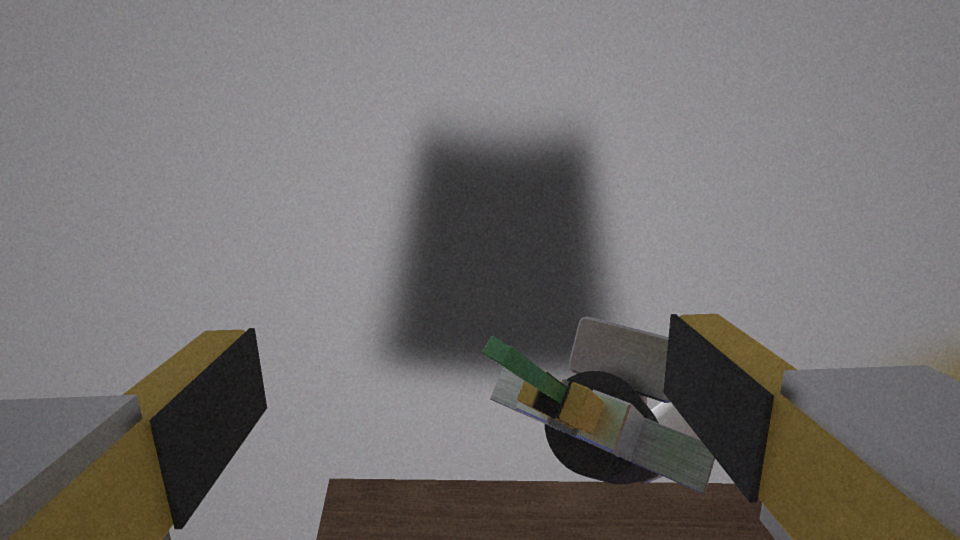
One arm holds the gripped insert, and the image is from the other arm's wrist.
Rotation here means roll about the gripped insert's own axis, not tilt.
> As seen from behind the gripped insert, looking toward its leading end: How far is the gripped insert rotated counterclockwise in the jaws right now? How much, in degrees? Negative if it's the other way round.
+9
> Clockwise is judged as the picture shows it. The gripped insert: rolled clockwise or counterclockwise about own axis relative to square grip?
Clockwise
